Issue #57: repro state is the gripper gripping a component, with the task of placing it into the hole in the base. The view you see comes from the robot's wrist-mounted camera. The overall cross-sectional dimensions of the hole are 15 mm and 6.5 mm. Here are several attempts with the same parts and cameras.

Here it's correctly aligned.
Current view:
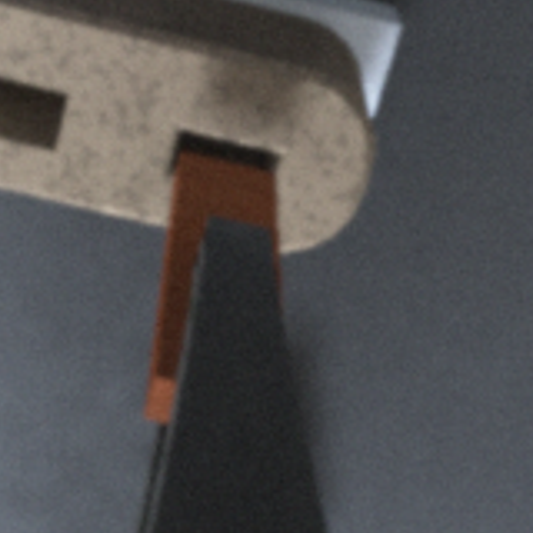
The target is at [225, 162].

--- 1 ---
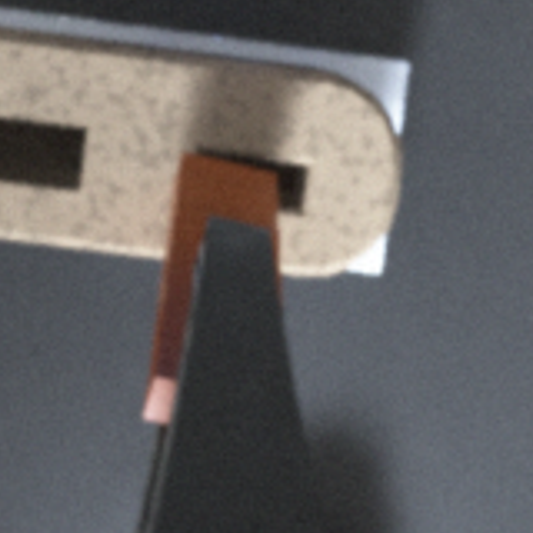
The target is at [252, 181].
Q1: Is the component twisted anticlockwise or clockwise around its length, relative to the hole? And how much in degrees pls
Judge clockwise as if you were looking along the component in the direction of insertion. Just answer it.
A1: clockwise, 7 degrees
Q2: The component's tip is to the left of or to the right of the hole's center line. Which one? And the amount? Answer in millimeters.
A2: left, 3.9 mm
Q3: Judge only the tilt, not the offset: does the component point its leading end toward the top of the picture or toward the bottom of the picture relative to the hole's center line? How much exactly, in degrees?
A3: up, 17 degrees
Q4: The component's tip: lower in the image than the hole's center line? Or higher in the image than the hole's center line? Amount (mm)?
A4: higher, 0.6 mm

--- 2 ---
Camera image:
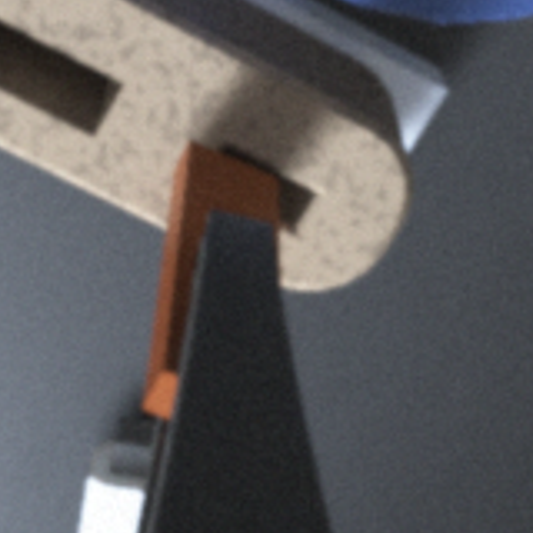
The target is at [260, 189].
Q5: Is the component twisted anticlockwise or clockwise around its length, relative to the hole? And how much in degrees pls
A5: anticlockwise, 3 degrees
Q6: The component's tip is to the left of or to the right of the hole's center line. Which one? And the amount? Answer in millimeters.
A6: left, 4.7 mm
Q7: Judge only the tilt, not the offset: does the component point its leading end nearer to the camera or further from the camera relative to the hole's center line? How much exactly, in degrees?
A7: nearer, 1 degree
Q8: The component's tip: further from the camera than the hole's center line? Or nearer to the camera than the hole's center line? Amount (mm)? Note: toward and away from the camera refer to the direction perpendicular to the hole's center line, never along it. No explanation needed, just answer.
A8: nearer, 2.4 mm

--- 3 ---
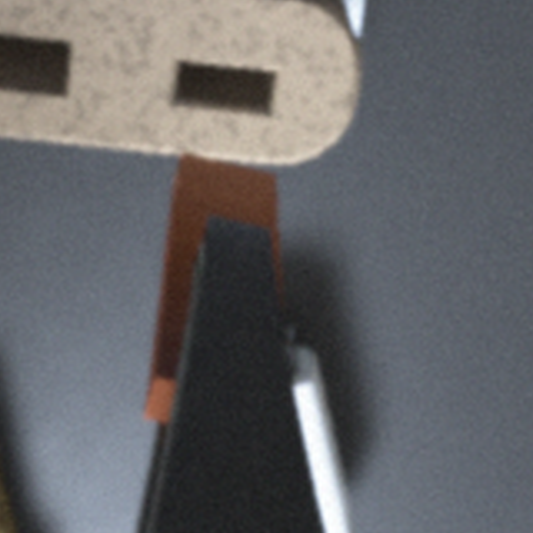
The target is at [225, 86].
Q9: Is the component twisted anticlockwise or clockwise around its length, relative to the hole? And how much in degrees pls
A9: clockwise, 7 degrees
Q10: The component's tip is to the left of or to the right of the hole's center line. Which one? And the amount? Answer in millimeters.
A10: left, 1.0 mm
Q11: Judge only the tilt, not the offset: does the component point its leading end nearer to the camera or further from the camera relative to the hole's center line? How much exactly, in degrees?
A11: further, 1 degree
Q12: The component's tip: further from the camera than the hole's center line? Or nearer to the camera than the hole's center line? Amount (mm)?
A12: further, 4.6 mm

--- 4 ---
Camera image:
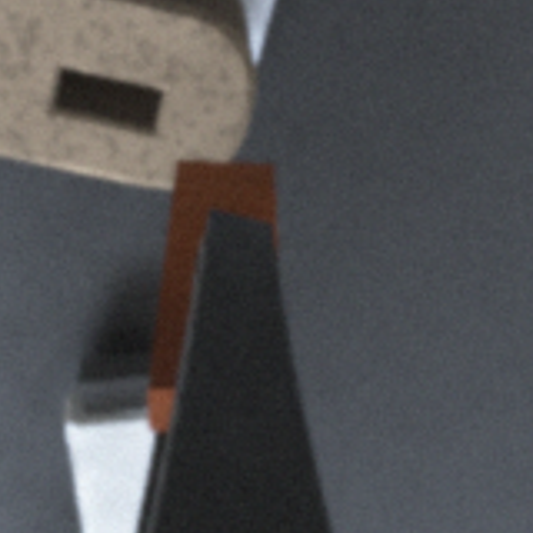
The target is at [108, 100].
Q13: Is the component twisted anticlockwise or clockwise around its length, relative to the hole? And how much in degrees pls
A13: anticlockwise, 12 degrees
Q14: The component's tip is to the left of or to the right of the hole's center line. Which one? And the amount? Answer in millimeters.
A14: right, 16.2 mm
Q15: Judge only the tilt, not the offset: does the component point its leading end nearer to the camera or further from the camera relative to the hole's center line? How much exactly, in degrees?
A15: further, 1 degree
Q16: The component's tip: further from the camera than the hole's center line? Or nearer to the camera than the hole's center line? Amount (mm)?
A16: further, 7.1 mm

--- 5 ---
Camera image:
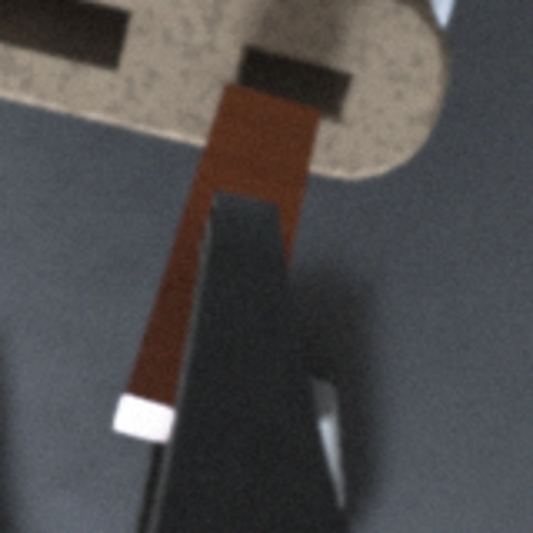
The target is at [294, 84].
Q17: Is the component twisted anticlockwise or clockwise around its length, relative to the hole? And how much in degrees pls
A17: 0 degrees
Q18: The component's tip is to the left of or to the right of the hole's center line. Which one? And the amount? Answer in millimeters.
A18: left, 3.6 mm
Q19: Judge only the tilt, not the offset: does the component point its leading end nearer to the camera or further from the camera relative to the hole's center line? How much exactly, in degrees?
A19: nearer, 13 degrees
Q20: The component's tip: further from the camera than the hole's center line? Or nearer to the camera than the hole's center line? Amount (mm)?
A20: further, 2.3 mm

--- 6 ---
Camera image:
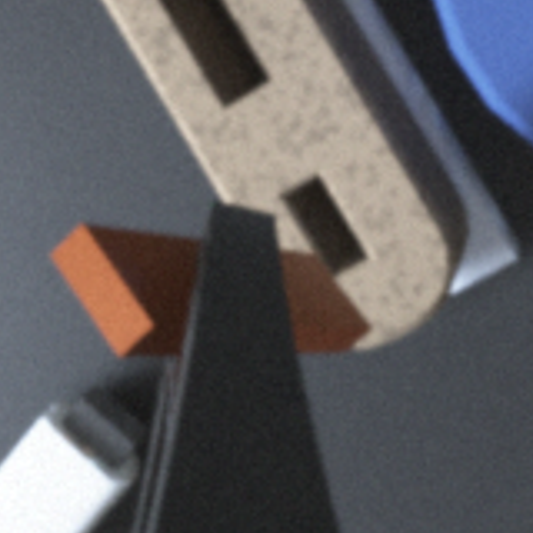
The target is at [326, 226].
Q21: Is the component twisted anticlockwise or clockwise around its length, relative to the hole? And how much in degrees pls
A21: anticlockwise, 14 degrees
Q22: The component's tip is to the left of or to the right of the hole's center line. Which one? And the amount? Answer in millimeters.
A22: right, 5.0 mm
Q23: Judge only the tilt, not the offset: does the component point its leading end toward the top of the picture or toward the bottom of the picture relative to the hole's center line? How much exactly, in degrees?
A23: down, 15 degrees
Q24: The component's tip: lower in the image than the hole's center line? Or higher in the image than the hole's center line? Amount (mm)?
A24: lower, 4.8 mm

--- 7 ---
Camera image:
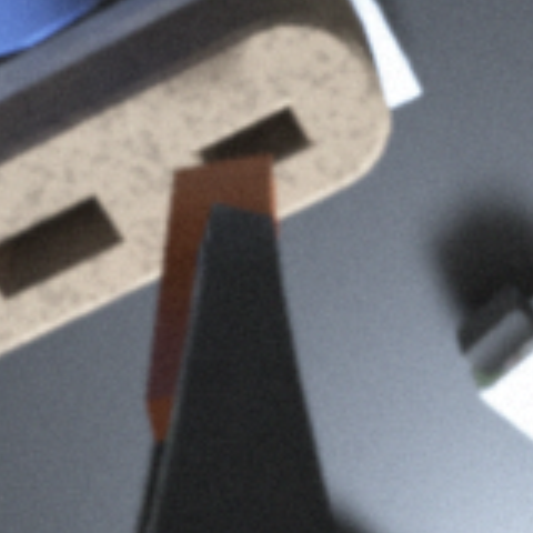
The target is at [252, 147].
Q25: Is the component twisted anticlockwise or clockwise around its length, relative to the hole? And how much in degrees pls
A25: clockwise, 19 degrees
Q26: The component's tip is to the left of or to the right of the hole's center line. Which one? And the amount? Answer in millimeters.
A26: left, 4.0 mm
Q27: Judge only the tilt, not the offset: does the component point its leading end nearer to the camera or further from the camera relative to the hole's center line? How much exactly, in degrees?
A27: further, 2 degrees
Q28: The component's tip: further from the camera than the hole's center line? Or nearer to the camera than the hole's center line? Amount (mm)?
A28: further, 0.8 mm
